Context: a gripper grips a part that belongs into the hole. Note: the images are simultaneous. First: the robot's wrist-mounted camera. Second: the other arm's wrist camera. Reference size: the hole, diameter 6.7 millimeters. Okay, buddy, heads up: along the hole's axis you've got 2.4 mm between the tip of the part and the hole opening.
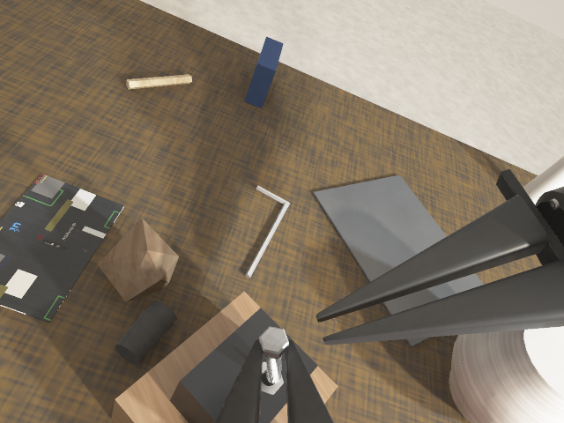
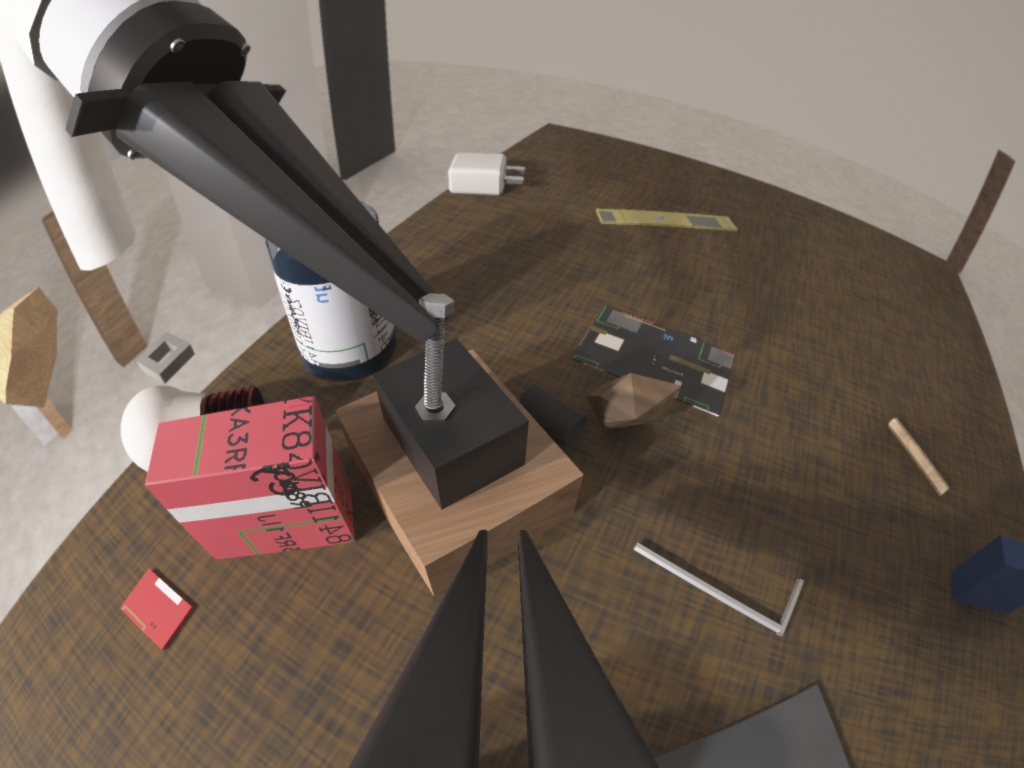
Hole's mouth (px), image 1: (268, 377)
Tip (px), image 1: (273, 376)
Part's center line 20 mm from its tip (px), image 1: (273, 358)
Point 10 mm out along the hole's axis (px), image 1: (276, 369)
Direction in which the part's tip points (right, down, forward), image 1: [-0.02, 0.63, 0.77]
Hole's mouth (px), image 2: (435, 405)
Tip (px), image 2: (432, 404)
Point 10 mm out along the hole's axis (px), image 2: (432, 386)
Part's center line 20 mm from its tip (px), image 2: (434, 351)
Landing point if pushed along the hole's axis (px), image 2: (433, 409)
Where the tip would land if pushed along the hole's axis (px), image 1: (272, 378)
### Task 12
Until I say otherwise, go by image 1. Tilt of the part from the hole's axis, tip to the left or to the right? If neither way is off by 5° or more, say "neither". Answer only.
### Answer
Right
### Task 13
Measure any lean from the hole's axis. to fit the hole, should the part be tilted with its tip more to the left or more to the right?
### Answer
left
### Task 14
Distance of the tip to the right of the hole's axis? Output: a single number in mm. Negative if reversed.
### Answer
+1.6
